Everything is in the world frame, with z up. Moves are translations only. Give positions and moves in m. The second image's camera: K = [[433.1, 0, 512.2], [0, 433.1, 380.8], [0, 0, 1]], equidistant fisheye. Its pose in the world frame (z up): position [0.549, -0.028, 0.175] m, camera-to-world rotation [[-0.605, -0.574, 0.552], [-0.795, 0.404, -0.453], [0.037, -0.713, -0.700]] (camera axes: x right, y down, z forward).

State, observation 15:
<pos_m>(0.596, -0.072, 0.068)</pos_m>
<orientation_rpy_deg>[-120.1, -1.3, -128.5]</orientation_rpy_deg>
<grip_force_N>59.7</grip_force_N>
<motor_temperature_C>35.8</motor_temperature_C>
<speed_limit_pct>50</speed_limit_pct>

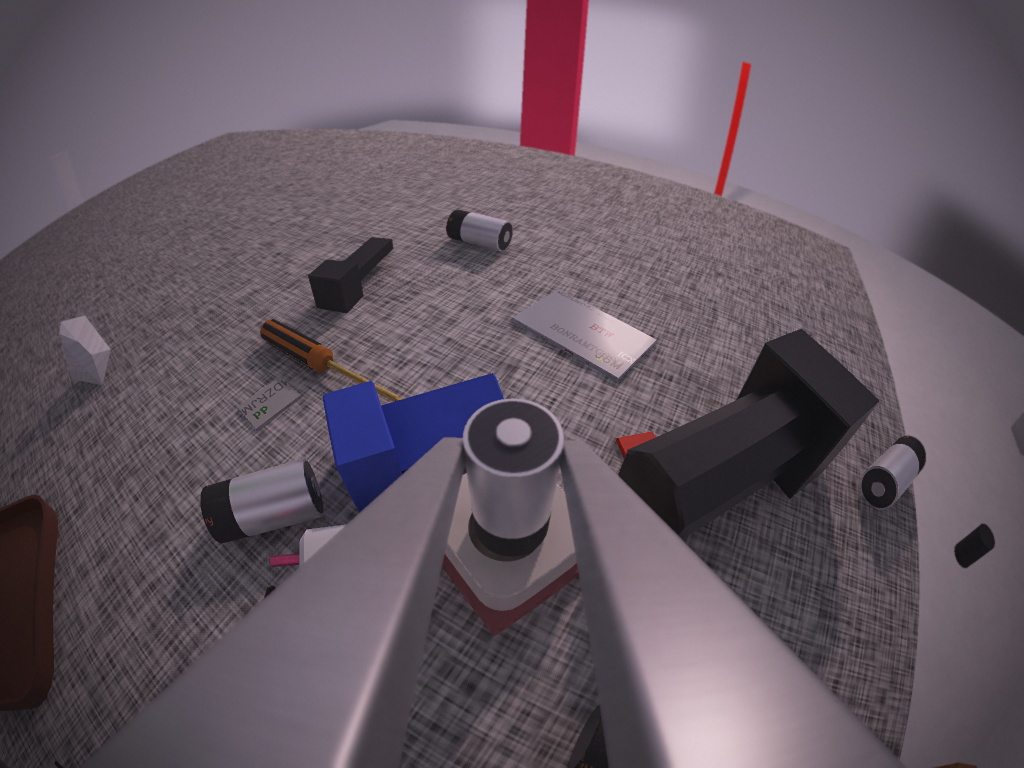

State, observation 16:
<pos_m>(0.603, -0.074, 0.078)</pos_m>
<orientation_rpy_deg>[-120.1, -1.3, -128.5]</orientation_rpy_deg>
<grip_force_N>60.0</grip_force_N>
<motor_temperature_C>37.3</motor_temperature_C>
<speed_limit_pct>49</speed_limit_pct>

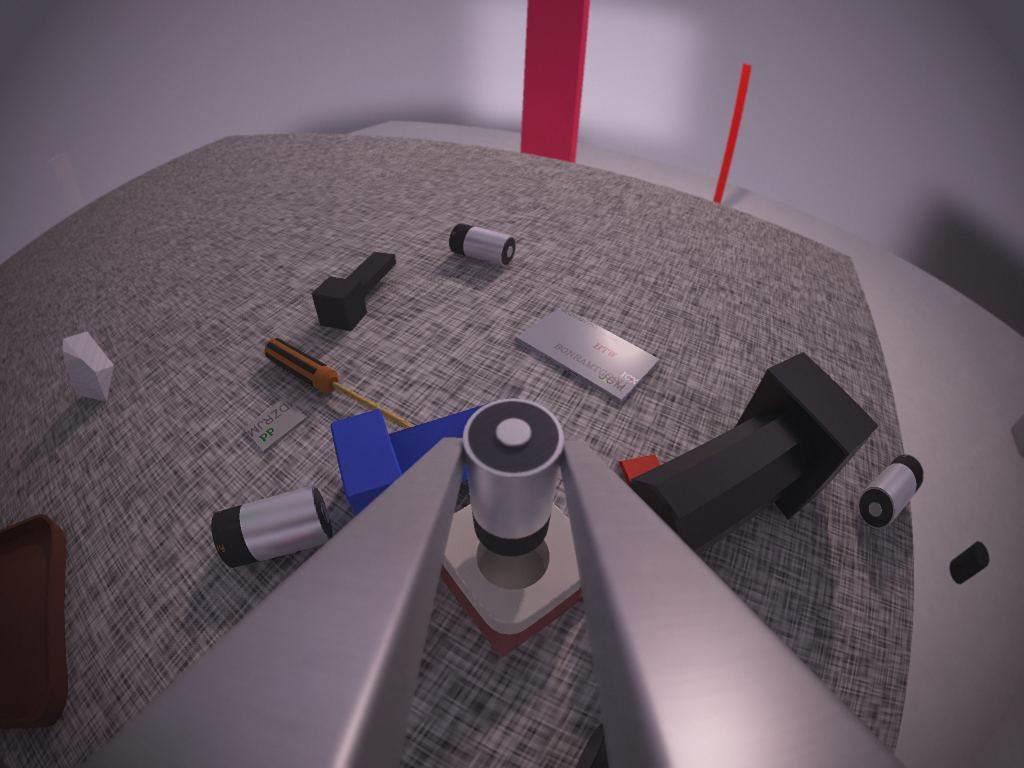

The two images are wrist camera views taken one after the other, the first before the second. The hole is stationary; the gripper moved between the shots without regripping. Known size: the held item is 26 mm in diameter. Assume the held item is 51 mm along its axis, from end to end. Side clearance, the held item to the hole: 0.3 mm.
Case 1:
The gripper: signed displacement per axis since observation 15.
(0.007, -0.002, 0.010)
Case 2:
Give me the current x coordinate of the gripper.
0.603
